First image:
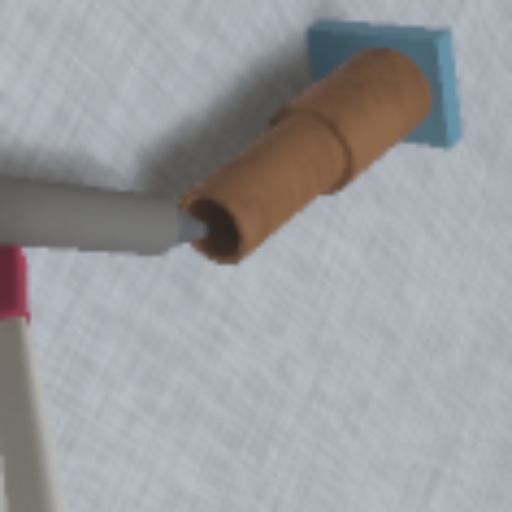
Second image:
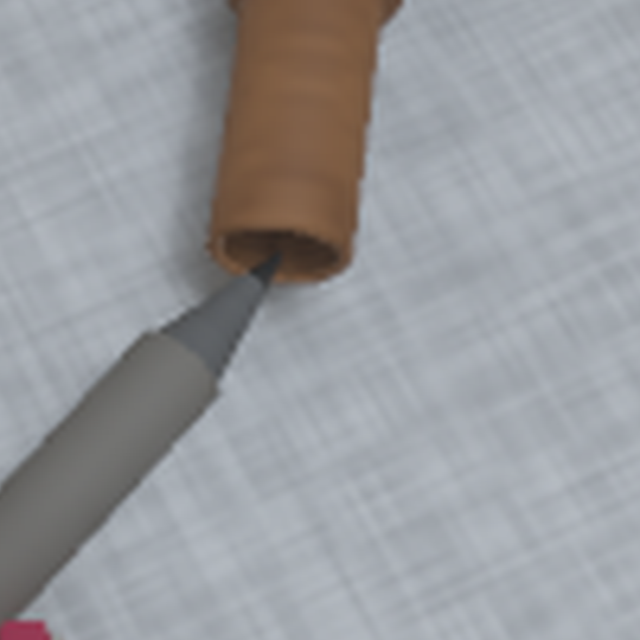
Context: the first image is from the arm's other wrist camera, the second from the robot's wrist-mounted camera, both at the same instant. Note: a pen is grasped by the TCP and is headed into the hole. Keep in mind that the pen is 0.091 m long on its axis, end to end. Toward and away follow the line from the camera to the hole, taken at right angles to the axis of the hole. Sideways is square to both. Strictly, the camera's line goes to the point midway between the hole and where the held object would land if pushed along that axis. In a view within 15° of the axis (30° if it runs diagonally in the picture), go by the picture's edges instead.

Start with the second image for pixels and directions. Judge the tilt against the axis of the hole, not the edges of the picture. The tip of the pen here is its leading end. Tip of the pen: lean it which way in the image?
Left
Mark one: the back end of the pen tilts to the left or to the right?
left
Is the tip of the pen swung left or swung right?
It's swung right.
